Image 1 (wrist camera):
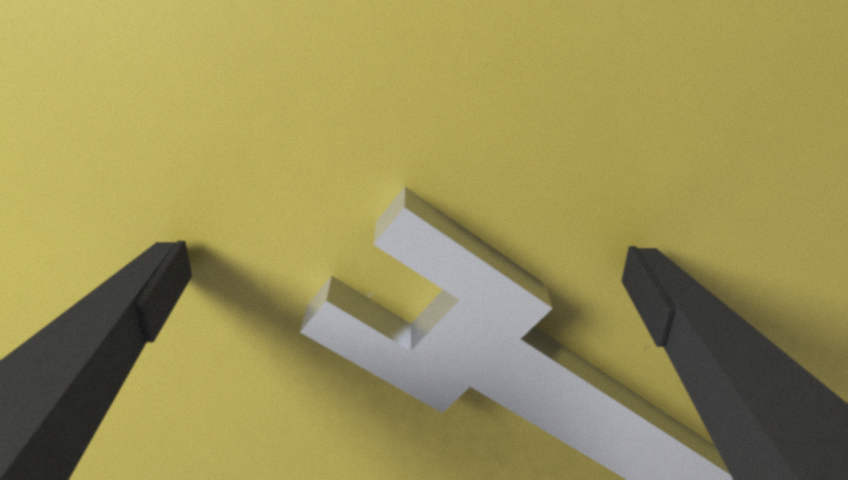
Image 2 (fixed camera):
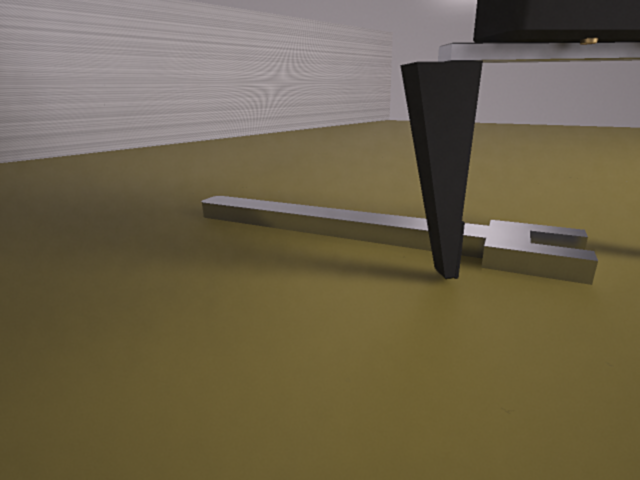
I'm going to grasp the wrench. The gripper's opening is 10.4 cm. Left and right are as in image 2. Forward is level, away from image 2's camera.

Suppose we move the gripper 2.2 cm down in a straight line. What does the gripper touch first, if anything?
The table
